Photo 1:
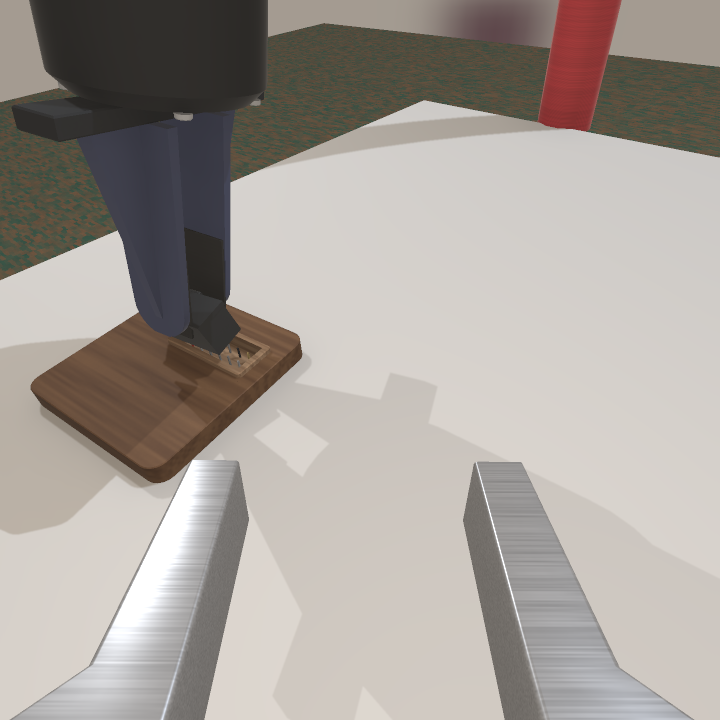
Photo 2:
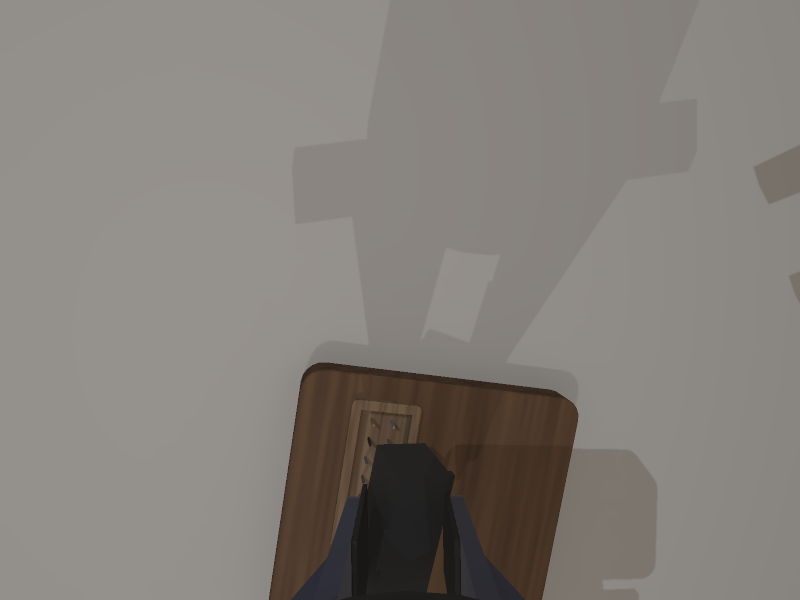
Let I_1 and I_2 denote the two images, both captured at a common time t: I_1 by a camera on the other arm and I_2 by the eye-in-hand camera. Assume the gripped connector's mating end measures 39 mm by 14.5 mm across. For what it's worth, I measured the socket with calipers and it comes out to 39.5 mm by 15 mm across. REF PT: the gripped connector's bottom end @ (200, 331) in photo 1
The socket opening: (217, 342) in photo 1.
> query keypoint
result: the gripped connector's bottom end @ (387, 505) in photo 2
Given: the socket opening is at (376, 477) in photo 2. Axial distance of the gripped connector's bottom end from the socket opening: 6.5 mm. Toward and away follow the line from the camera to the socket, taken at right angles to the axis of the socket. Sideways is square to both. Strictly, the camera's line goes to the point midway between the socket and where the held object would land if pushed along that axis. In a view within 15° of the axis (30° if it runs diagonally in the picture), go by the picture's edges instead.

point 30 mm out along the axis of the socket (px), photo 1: (199, 285)
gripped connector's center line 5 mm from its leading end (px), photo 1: (194, 323)
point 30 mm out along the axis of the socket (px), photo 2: (390, 534)
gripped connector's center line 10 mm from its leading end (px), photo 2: (401, 528)
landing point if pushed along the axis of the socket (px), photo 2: (384, 494)
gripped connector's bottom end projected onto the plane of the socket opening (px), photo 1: (204, 342)
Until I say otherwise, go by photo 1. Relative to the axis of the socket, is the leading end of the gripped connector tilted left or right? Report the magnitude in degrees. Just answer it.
17° right
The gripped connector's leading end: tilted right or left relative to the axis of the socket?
right
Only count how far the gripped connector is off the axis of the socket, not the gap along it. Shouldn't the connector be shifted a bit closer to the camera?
Yes
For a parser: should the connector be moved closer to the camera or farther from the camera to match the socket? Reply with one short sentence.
It should be moved closer to the camera.
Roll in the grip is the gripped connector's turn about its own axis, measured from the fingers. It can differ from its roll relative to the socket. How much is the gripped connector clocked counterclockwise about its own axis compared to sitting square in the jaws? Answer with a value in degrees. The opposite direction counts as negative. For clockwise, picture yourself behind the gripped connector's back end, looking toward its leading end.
-13
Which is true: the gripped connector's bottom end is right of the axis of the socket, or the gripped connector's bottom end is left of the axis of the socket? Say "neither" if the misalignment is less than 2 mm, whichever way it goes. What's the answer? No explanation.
left
